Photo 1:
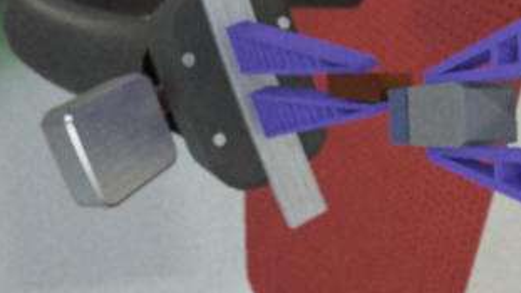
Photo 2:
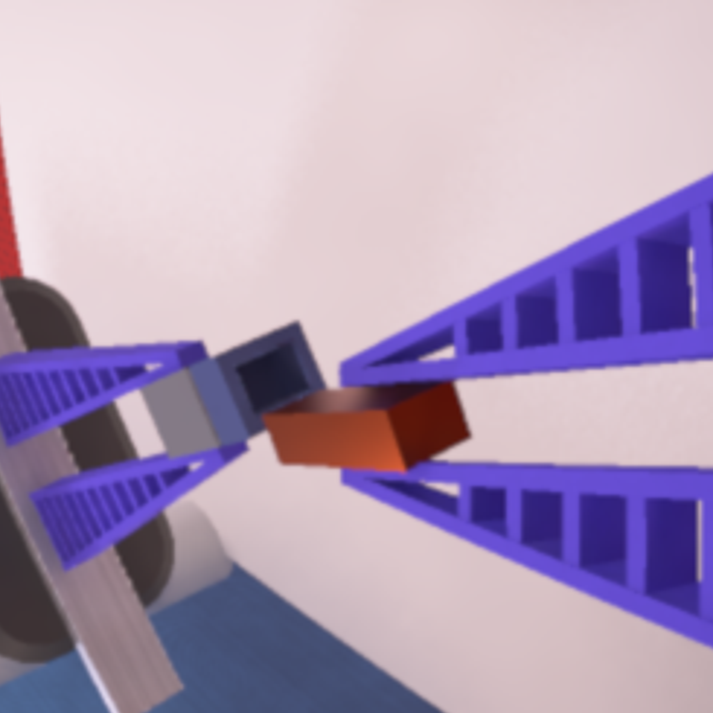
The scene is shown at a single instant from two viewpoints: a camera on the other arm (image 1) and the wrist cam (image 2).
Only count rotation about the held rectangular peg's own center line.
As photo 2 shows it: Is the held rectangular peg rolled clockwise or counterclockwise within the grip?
counterclockwise

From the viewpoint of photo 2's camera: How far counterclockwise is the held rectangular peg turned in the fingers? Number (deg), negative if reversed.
20
